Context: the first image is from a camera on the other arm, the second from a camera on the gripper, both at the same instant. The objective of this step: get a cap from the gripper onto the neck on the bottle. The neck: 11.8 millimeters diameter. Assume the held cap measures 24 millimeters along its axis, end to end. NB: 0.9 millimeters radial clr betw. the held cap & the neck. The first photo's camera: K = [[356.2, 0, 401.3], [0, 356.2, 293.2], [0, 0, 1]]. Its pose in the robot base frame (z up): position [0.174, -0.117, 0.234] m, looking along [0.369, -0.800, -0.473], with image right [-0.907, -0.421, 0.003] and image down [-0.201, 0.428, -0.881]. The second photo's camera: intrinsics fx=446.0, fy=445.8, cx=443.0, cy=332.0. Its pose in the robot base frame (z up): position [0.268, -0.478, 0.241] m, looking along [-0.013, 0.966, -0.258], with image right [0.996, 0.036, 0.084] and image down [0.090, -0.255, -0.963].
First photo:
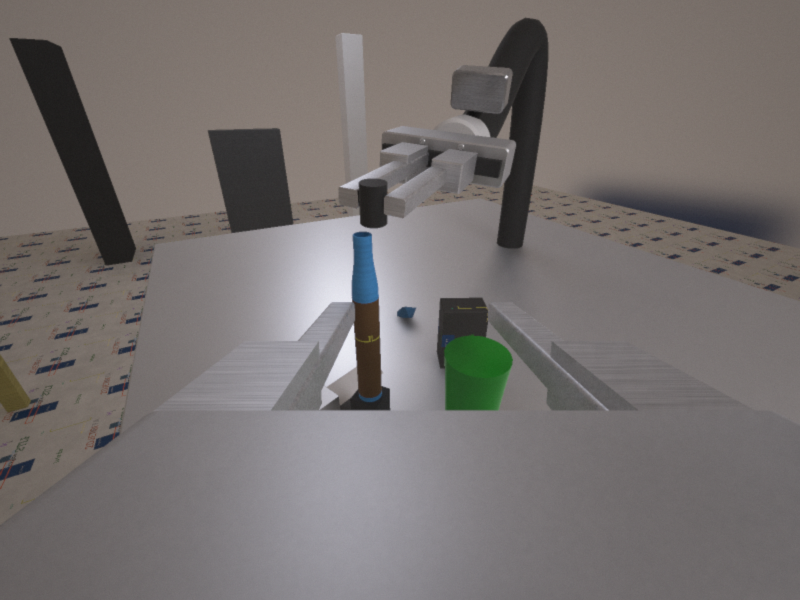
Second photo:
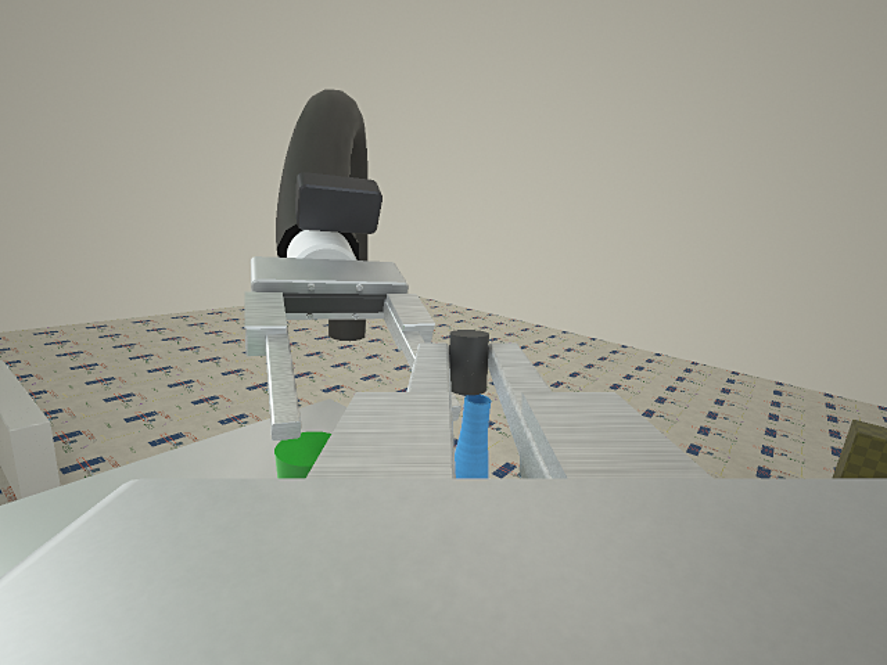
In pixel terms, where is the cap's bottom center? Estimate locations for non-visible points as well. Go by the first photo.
[373, 223]
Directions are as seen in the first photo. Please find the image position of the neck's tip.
[362, 234]
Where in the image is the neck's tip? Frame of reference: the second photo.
[477, 398]
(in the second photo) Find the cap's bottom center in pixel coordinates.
[467, 389]
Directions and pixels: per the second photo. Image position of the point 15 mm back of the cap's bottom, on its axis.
[468, 355]
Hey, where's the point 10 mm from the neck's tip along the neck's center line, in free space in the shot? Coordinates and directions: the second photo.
[480, 377]
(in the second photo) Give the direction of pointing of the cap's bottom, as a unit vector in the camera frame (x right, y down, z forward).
[-0.02, 0.98, 0.19]
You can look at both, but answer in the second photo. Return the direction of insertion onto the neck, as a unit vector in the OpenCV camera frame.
[-0.08, 0.96, 0.26]
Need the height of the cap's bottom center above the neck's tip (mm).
6.1
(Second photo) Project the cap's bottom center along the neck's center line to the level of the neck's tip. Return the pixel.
[466, 402]
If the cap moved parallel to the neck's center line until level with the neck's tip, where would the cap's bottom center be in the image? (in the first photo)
[374, 233]
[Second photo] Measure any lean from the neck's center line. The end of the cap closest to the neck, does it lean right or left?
It leans right.
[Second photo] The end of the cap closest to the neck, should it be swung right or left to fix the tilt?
It should be swung left.
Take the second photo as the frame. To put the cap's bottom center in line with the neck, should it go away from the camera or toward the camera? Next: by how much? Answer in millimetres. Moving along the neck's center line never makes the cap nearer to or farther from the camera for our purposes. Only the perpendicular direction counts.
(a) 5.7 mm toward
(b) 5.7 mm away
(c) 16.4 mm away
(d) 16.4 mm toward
b
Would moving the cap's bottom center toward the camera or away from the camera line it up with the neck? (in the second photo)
Away
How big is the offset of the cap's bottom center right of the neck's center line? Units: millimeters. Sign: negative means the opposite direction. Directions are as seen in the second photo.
-4.9
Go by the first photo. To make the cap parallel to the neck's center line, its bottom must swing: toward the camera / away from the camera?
Toward
